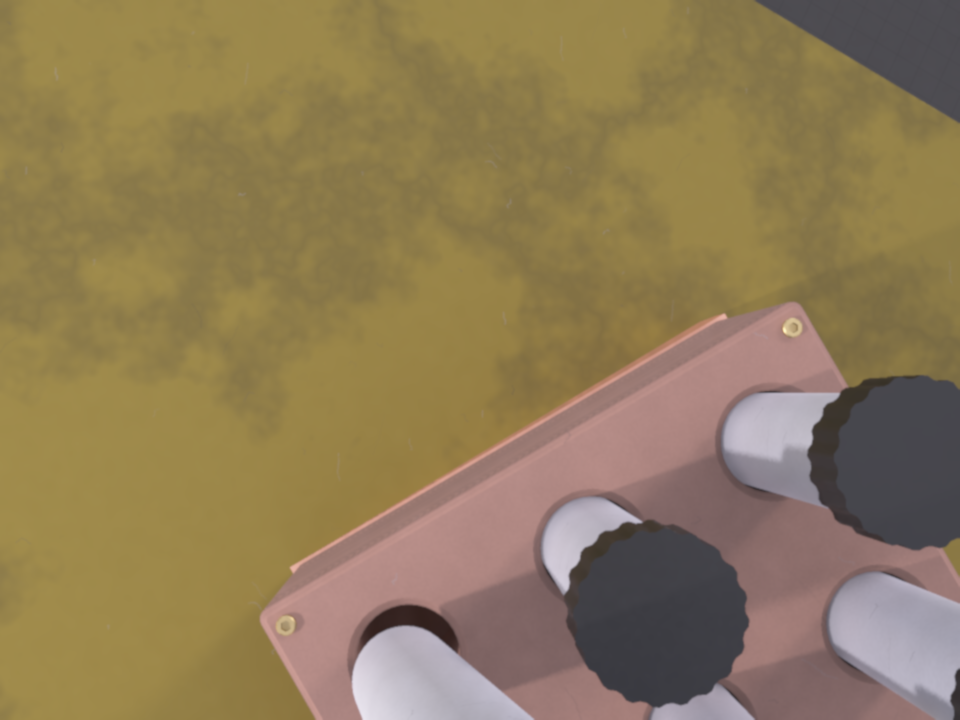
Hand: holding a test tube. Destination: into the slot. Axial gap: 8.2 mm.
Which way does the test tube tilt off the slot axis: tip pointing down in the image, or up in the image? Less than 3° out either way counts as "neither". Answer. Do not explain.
down
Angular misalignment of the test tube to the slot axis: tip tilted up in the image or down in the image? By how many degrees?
down, 6°
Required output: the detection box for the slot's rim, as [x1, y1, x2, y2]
[356, 606, 460, 711]
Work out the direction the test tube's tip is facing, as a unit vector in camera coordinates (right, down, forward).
[-0.20, 0.13, 0.97]
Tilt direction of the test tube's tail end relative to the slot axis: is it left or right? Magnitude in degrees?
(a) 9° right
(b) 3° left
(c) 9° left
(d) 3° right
a
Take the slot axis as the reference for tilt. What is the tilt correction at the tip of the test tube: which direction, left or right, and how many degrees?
Right, 9°
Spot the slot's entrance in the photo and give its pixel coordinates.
(408, 658)
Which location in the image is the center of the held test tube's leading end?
(403, 678)
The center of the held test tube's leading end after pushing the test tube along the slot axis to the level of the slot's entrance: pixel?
(405, 668)
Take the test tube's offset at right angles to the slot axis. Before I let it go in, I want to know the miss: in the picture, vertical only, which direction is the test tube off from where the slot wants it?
Down
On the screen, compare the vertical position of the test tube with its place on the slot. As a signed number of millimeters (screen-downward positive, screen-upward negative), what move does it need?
-2.2 mm
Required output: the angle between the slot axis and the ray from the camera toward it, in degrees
15°
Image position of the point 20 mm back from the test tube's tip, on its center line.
(415, 695)
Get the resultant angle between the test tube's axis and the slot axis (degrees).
11°
